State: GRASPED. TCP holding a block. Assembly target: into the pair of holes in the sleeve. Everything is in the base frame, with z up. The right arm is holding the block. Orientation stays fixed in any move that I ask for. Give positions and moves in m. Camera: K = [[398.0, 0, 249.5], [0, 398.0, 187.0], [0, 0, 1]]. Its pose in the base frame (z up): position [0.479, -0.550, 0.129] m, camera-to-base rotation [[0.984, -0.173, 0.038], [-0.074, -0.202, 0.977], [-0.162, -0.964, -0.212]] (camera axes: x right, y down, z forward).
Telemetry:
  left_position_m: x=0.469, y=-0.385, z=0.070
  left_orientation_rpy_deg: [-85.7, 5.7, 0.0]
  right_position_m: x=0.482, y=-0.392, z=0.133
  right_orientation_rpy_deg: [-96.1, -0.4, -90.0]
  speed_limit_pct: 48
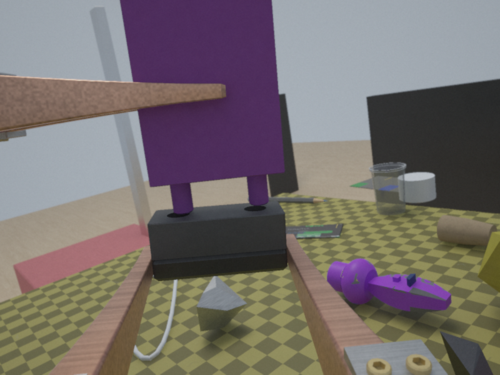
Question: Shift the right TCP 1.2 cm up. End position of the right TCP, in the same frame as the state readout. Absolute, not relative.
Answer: x=0.482, y=-0.392, z=0.145

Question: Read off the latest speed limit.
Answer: 48%
